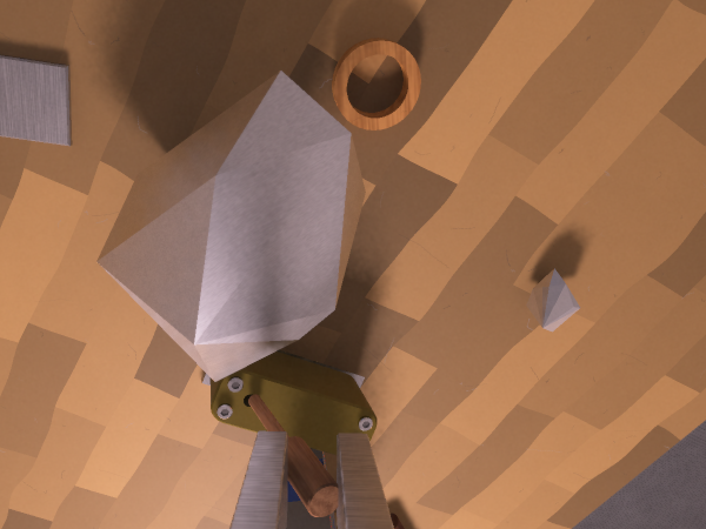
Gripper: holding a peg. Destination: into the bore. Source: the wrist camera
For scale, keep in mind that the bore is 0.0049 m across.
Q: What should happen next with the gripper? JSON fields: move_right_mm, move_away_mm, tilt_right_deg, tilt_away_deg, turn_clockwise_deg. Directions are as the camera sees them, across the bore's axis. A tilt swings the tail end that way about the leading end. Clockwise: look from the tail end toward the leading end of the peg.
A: {"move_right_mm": -1.3, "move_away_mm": 0.6, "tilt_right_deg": -15, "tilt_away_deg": -5, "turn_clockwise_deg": 0}
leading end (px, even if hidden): x=253, y=399
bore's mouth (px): x=250, y=400
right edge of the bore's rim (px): x=257, y=399
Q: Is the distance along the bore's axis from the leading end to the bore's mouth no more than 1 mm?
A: yes
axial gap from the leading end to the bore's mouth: 1 mm
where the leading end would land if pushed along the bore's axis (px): x=253, y=398
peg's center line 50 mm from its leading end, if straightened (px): x=269, y=488
